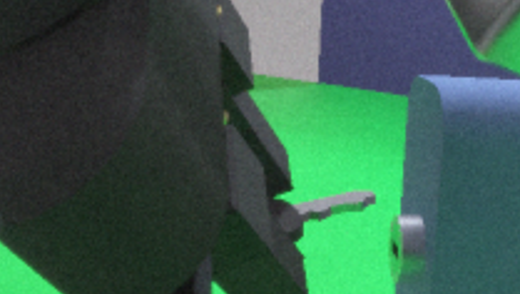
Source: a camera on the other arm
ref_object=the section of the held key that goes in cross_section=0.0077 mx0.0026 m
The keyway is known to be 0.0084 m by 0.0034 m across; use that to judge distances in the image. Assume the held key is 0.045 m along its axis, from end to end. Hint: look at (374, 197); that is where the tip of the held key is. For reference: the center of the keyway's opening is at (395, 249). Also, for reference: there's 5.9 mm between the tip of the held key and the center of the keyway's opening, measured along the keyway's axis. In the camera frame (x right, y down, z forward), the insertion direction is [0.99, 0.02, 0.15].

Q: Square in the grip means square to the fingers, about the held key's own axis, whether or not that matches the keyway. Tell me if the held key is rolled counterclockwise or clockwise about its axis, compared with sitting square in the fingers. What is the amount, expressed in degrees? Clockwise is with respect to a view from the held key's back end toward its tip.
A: Hard to tell from this view: somewhere between 4° counterclockwise and 43° counterclockwise. A closer look or another angle would help.
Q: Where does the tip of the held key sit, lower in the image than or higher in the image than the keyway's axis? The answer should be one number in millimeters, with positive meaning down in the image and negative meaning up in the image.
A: -13.4
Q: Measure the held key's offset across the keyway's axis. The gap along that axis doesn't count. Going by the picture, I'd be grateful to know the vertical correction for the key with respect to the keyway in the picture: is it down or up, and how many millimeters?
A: Down, 13.4 mm
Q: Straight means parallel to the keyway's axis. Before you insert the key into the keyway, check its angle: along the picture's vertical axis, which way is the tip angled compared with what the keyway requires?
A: Up
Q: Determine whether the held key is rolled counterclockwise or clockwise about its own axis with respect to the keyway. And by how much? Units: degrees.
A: Hard to tell from this view: somewhere between 31° clockwise and 8° counterclockwise. I'd look again from closer, or from another side.
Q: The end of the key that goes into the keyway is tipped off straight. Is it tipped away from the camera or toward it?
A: away
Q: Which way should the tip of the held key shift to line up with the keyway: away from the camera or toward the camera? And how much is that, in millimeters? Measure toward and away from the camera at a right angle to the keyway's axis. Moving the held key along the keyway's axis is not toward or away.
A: Hard to tell from this view: probably between 3.0 mm toward and 11.0 mm away. I'd look again from closer, or from another side.
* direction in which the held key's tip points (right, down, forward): [0.91, -0.21, 0.36]
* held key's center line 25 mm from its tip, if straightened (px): (277, 196)
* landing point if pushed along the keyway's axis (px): (396, 197)
